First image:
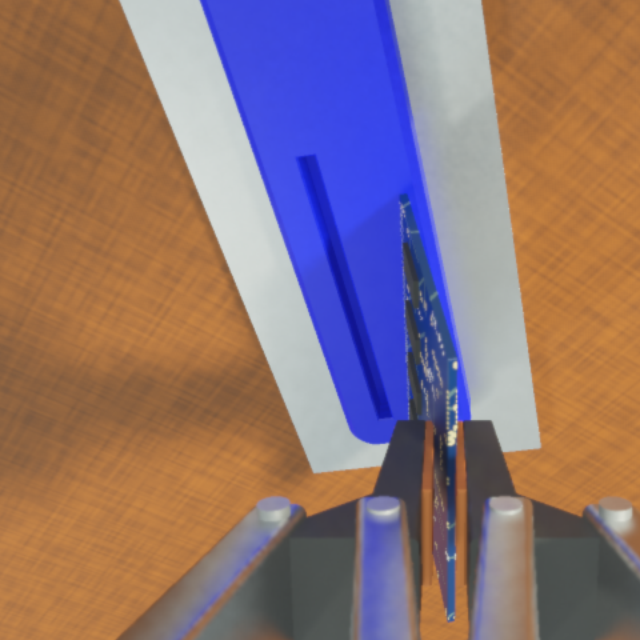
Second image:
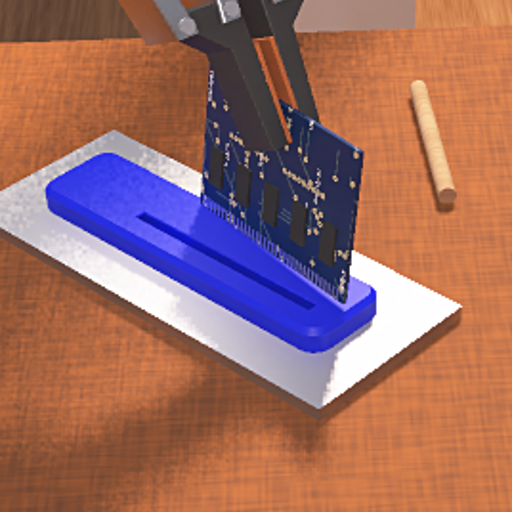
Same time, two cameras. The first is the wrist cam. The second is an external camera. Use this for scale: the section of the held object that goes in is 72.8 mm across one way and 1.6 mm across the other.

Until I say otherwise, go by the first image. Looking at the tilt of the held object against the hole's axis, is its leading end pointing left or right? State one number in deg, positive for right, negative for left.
-10

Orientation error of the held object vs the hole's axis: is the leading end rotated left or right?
Left

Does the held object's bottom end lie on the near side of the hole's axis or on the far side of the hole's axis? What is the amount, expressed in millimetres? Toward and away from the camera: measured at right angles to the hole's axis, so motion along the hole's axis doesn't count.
Far side, 6.1 mm

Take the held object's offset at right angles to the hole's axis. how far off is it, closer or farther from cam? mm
farther, 6.1 mm

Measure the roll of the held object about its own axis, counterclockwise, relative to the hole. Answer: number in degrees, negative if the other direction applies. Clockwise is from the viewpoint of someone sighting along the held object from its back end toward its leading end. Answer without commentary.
-9

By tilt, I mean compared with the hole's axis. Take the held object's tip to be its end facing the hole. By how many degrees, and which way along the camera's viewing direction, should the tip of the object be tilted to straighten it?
2° toward the camera

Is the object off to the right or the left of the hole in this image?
The right

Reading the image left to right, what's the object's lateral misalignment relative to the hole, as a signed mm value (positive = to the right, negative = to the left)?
+13.2 mm
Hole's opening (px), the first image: (351,305)
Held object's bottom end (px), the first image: (408,333)
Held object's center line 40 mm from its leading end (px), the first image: (442,470)
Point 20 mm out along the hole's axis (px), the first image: (342,368)
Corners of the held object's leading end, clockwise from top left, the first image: (399,200), (407,199), (415,439), (409,440)
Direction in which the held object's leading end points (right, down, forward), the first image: [-0.19, -0.61, 0.77]
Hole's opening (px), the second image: (223,259)
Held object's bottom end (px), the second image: (270,251)
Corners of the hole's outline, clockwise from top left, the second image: (136,216), (144,212), (316,303), (308,309)
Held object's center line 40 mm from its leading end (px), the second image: (281,132)
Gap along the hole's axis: 1.0 mm
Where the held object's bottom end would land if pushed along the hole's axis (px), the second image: (270,254)
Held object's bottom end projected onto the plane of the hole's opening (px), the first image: (408,330)
